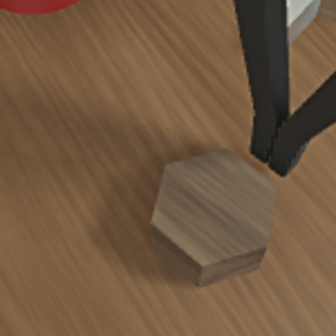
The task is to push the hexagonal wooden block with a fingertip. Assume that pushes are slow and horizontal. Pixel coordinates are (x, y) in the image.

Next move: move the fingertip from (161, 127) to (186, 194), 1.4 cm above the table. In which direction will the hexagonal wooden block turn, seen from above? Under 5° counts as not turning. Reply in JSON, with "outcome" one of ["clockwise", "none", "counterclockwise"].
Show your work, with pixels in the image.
In the image, it goes mostly down.
The center of mass is at (212, 218).
The push's line passes left of the center of mass.
Pushing down, left of the center of mass, turns it counterclockwise.
Answer: {"outcome": "counterclockwise"}
